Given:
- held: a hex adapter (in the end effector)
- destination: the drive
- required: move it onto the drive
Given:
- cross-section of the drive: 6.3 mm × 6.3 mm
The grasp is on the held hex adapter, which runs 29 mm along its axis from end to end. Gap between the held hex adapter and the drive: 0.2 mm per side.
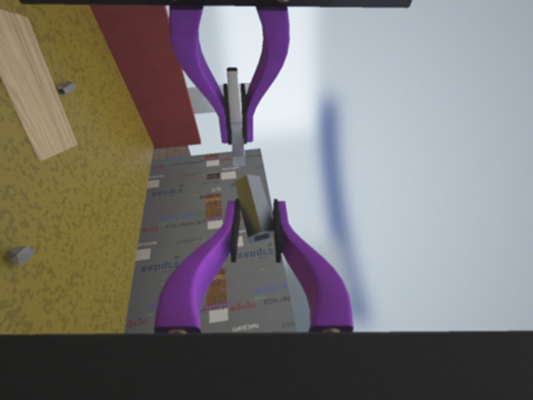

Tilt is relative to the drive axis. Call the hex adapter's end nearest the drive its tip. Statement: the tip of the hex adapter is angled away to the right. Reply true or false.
false
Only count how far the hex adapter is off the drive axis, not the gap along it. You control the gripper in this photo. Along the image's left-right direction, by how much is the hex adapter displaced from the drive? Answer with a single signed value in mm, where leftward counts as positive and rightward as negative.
-3 mm
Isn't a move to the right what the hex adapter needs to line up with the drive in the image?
No
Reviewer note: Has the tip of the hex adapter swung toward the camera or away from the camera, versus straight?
The tip has swung 12° toward the camera.
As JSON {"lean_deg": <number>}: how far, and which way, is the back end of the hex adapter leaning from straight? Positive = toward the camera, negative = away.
{"lean_deg": -12}
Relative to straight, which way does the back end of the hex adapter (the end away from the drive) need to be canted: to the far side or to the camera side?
Camera side
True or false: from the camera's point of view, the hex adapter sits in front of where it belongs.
False
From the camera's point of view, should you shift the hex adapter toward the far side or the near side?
The near side
